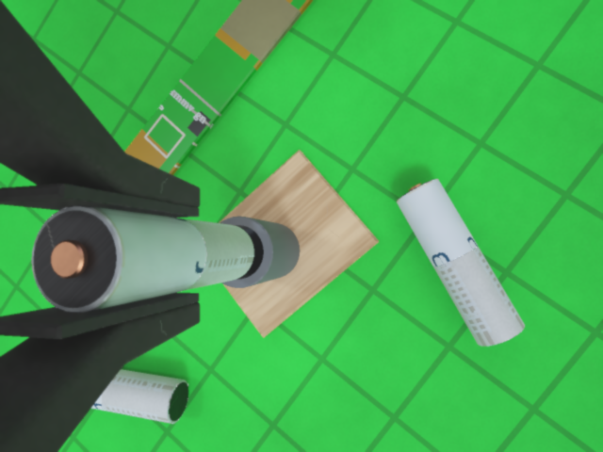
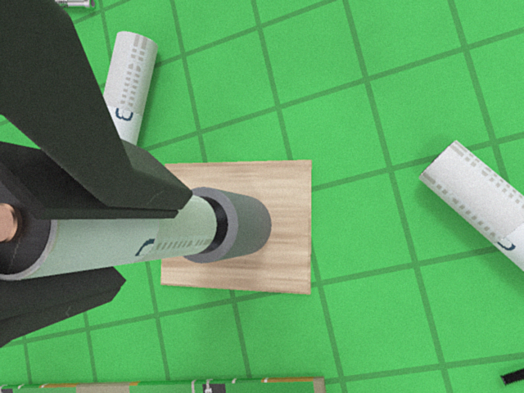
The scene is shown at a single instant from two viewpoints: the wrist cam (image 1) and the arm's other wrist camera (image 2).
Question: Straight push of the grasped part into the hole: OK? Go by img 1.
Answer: Yes. It's lined up and straight, so push it straight in.
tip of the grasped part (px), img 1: (228, 252)
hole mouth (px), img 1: (238, 252)
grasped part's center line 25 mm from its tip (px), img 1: (175, 254)
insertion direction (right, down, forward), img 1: [0.22, 0.05, 0.97]
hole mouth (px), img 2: (201, 224)
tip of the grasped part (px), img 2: (189, 224)
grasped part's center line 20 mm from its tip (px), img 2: (143, 224)
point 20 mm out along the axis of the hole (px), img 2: (160, 224)
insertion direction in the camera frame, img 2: [0.28, 0.07, 0.96]
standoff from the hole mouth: 6.6 mm
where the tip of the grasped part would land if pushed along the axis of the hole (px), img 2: (201, 224)
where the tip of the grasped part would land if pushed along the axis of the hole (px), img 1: (237, 252)
